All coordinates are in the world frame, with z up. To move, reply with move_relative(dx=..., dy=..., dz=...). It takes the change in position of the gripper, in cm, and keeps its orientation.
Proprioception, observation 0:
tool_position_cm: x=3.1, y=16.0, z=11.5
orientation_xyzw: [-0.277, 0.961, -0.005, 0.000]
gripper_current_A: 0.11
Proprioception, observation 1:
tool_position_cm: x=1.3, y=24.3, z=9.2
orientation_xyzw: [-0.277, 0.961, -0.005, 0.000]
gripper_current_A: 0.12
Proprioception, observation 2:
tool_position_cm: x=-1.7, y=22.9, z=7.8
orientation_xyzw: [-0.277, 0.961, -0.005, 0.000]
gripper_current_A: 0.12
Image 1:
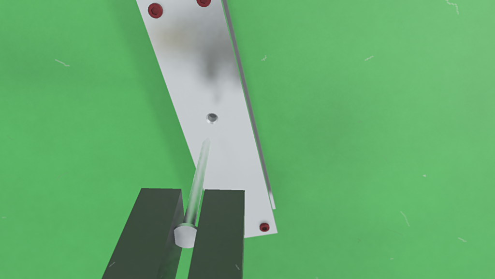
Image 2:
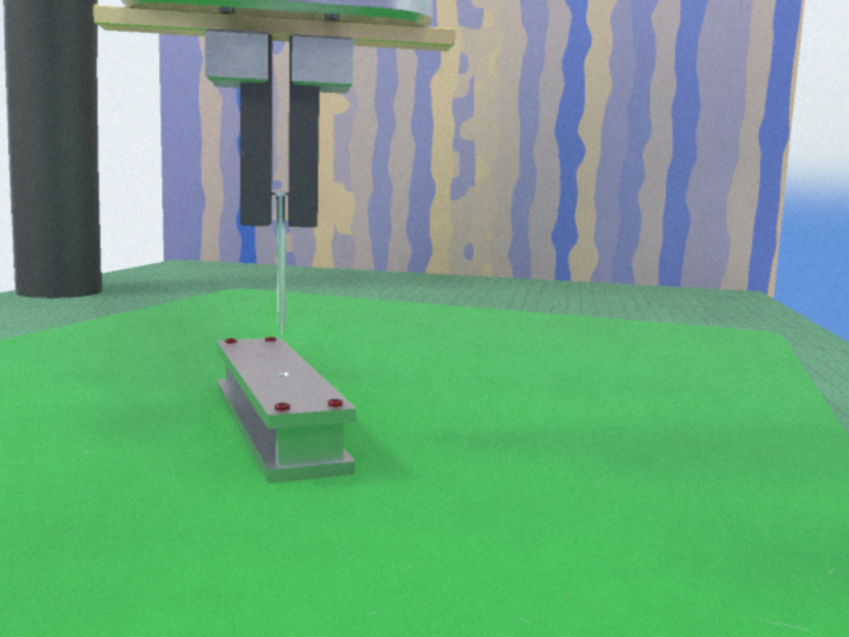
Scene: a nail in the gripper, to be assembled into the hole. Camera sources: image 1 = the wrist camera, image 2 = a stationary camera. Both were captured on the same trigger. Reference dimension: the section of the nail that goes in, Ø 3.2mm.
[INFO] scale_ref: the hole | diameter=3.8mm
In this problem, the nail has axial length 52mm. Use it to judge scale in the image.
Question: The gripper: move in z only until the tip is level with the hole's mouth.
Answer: move_relative(dx=0.0, dy=0.0, dz=-1.5)
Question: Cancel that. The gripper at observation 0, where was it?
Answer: x=3.1, y=16.0, z=11.5
